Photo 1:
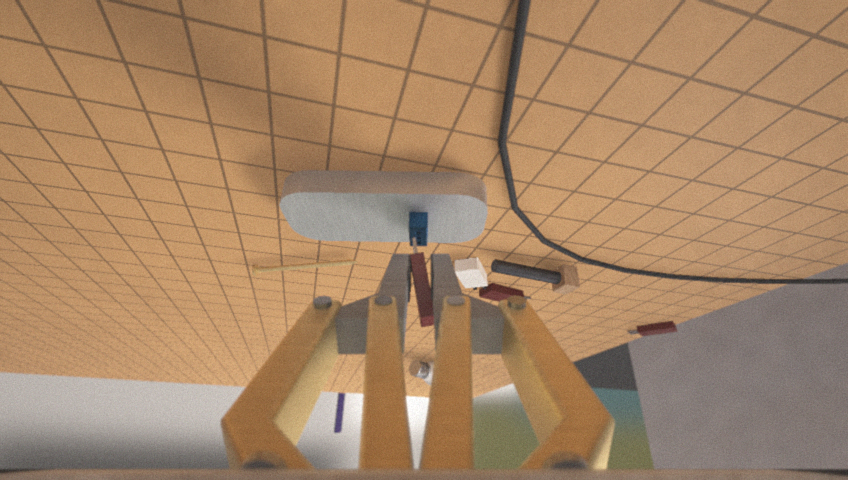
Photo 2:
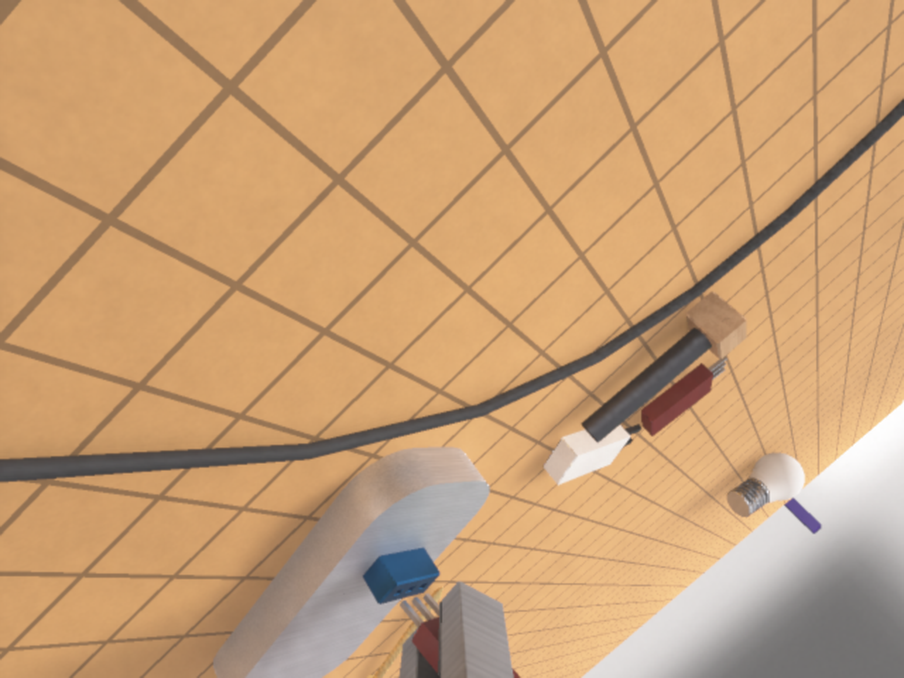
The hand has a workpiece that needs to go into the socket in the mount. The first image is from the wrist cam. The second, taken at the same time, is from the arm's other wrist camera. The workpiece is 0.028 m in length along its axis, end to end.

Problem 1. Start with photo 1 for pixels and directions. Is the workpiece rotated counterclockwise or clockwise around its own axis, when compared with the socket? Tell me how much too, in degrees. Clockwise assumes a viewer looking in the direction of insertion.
0 degrees
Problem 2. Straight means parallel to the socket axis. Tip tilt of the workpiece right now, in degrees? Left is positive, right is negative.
+11°
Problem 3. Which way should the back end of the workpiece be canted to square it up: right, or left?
It should be canted left.
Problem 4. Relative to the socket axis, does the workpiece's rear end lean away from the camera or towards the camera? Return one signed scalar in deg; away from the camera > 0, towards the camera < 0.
1
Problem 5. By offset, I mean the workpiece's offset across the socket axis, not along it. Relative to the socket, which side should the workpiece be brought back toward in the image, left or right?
Right
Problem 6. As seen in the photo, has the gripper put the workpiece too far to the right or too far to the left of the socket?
It has put it too far to the left.
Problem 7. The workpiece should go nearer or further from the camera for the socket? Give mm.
Nearer, 1.1 mm.
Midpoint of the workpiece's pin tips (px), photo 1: (414, 243)
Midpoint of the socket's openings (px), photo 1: (418, 238)
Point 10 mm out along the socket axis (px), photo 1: (417, 264)
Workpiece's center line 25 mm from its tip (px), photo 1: (426, 311)
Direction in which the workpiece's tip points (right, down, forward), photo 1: [-0.16, -0.88, 0.45]
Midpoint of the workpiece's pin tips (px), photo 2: (414, 599)
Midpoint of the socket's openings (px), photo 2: (411, 589)
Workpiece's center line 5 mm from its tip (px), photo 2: (430, 618)
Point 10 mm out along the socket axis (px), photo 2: (438, 634)
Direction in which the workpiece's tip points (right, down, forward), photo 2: [-0.65, -0.51, 0.56]
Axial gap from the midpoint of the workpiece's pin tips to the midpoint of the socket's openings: 1.4 mm
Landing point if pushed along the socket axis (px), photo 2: (410, 593)
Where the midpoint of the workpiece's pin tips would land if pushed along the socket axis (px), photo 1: (414, 239)
